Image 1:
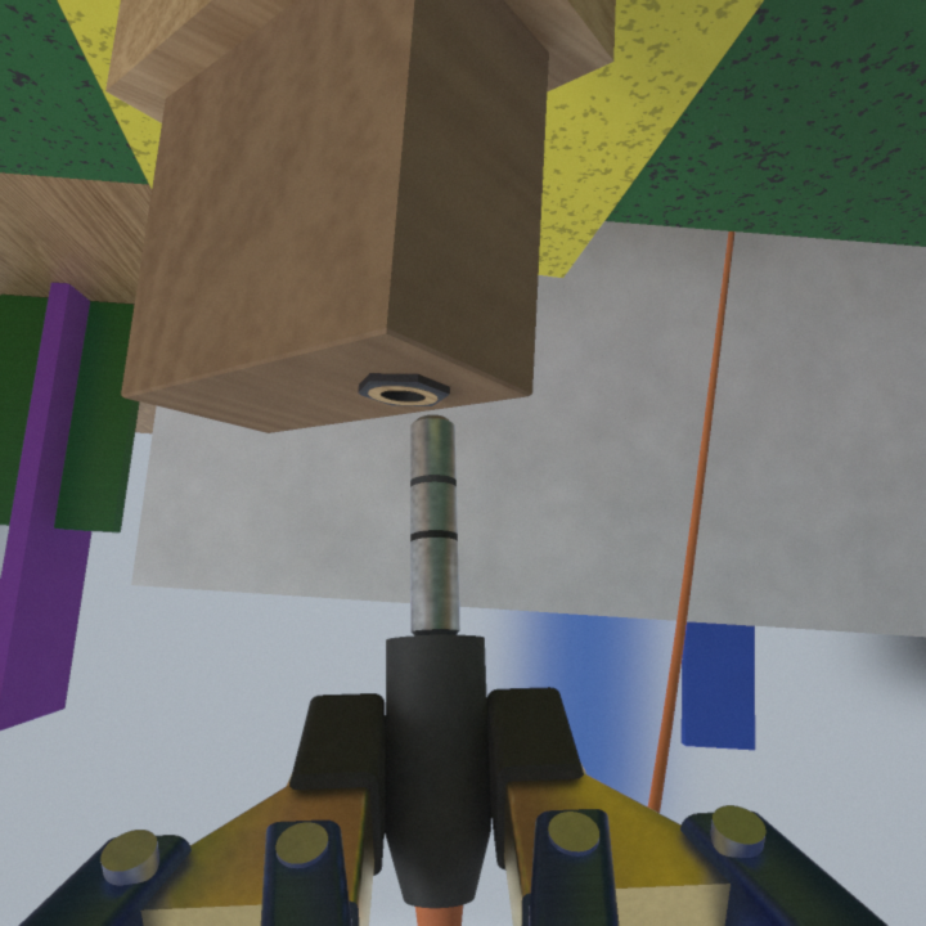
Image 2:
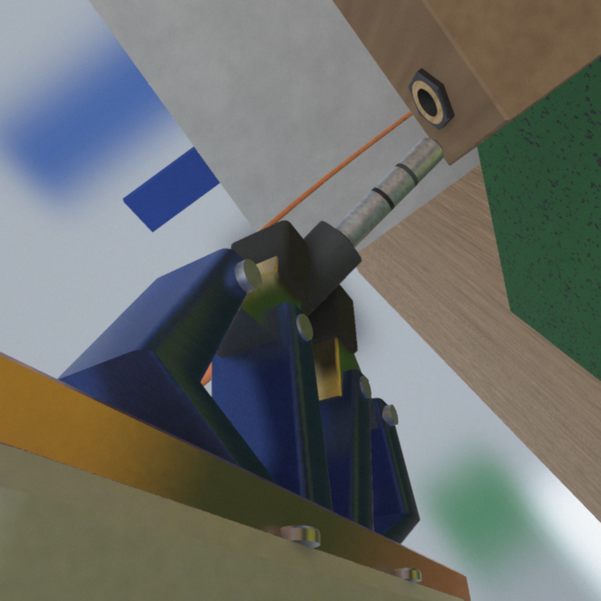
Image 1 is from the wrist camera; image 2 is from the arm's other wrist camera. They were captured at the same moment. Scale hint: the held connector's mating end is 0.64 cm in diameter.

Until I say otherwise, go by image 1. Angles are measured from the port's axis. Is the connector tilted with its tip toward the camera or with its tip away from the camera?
It's tilted 9.0° with its tip away from the camera.
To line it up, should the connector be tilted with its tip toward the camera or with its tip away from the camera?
Tilt it 9.0° with its tip toward the camera.
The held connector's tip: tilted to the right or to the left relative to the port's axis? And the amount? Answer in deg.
4.4° left
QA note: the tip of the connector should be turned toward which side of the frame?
Right
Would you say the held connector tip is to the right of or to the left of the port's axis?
Right
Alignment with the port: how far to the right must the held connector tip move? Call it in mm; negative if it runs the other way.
-4.6
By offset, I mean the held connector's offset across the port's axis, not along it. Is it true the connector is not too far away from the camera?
Yes
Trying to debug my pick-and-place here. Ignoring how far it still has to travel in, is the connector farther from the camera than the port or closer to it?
Closer
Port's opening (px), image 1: (403, 396)
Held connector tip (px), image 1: (432, 420)
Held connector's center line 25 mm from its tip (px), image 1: (435, 599)
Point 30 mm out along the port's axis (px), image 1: (387, 593)
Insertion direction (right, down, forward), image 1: [0.06, -0.98, 0.17]
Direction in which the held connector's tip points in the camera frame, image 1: [-0.02, -0.95, 0.31]
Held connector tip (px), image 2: (435, 145)
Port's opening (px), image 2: (427, 102)
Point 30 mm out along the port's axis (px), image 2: (320, 180)
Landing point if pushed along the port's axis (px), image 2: (455, 131)
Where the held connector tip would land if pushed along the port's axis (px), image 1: (435, 383)
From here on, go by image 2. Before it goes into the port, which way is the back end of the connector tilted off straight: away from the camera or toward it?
The back end is tilted 4.5° toward the camera.
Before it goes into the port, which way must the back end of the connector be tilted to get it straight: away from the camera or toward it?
The back end must be tilted 4.5° away from the camera.
